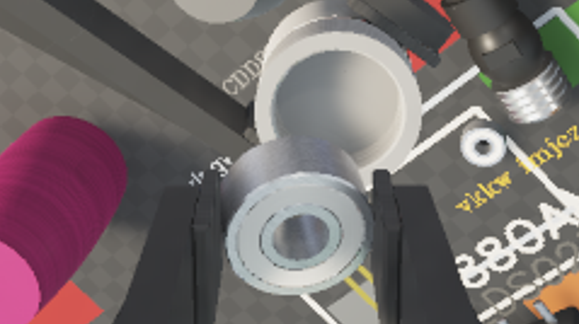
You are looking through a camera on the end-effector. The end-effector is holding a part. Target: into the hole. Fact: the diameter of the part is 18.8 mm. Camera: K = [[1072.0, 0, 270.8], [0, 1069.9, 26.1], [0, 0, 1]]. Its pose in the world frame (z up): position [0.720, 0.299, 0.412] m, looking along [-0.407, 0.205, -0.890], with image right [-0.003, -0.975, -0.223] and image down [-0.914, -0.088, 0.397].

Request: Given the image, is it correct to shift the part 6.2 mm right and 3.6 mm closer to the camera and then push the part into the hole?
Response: Not yet. Swing the part's back end 10.6 degrees left and 14.1 degrees closer to the camera, pivoting on its leading end. Then make that move, and guide it straight in.
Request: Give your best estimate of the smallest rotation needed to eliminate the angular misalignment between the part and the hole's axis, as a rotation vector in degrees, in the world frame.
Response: [-10, 13, 4]
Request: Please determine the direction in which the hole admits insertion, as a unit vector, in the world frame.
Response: [-0.18, 0.17, -0.97]
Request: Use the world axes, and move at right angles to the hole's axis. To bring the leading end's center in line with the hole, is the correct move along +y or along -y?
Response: -y
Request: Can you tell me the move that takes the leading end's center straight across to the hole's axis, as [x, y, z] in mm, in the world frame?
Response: [3.5, -6.0, -1.7]
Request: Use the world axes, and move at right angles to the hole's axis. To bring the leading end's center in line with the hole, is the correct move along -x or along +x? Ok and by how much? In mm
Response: 3.5 mm +x
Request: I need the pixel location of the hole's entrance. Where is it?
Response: (337, 113)
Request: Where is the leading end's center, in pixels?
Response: (290, 197)
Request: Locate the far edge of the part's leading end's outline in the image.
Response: (287, 254)
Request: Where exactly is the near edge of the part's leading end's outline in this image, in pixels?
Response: (294, 135)
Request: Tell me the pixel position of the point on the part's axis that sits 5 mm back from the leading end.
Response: (296, 221)
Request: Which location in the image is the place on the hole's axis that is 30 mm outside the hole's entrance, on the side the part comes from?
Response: (340, 190)
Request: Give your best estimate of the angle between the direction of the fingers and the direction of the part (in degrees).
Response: 16.8
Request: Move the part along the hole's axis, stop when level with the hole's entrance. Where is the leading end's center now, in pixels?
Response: (295, 134)
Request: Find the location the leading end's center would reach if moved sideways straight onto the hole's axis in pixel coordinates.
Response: (340, 172)
